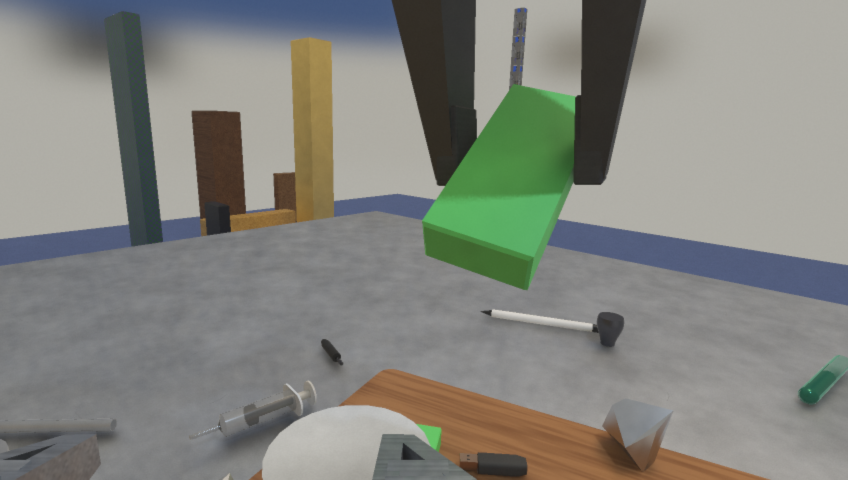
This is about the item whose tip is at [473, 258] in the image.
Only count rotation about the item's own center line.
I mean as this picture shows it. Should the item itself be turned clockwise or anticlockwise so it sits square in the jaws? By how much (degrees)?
13° anticlockwise
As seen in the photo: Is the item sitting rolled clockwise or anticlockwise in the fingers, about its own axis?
Clockwise
